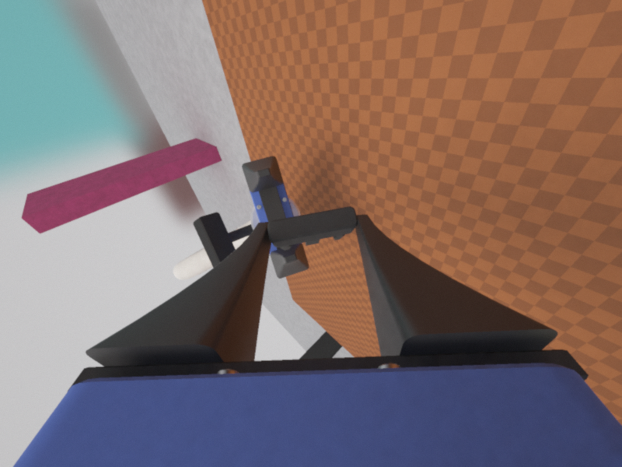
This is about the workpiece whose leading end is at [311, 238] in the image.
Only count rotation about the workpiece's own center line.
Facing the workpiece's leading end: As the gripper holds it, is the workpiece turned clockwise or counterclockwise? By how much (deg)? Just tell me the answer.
9 deg clockwise
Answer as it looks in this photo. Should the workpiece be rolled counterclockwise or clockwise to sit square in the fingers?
clockwise
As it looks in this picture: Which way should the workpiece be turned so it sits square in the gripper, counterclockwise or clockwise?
clockwise
